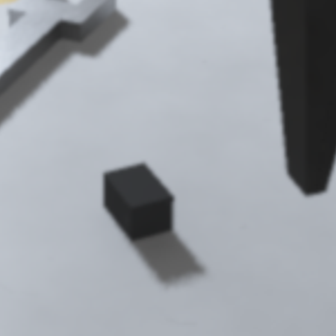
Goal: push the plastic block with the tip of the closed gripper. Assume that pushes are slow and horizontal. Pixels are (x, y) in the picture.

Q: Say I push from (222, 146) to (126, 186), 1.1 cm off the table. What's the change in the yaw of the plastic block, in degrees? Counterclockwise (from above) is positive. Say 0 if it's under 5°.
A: 33
